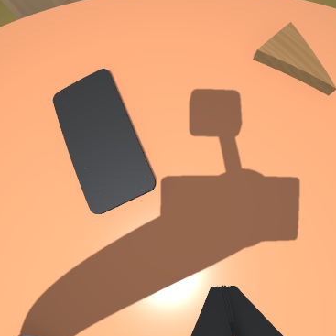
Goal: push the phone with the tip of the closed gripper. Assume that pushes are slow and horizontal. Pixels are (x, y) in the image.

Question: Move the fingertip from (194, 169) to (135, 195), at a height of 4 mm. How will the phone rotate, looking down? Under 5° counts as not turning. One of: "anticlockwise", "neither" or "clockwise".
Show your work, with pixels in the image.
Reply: In the image, it goes mostly left.
The center of mass is at (99, 136).
The push's line passes below the center of mass.
Pushing left, below the center of mass, turns it clockwise.
Answer: clockwise
